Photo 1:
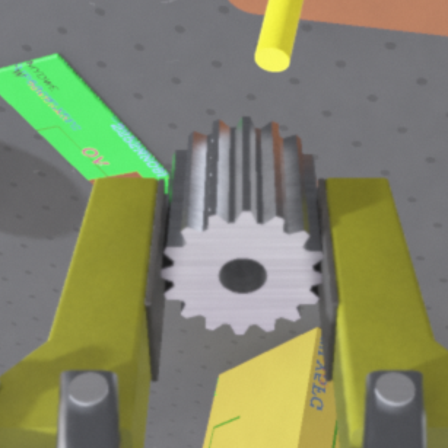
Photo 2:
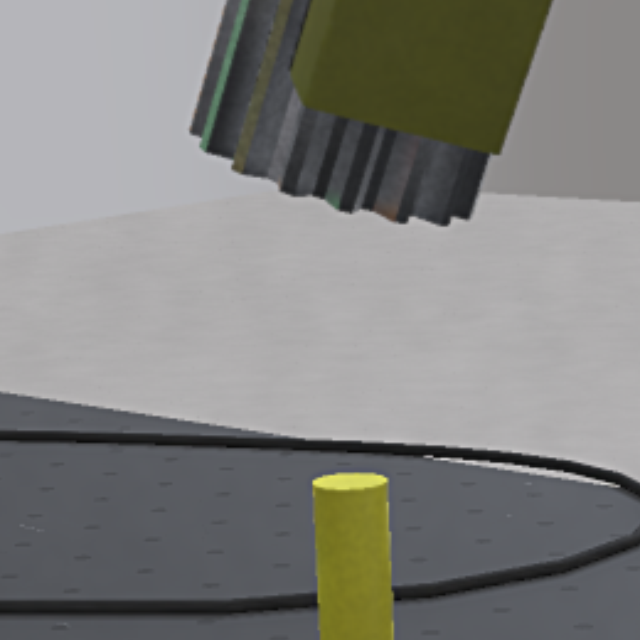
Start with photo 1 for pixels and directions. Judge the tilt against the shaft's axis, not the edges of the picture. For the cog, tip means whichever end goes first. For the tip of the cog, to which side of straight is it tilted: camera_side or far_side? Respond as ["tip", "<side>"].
["tip", "far_side"]
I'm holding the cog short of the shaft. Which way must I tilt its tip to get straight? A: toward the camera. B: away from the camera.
A
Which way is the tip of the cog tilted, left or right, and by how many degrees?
Left, 8.2 degrees
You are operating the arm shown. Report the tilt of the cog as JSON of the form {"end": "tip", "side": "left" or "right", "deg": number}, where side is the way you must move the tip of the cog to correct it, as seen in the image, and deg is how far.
{"end": "tip", "side": "right", "deg": 8.2}
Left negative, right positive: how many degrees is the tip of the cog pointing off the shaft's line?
-8.2°
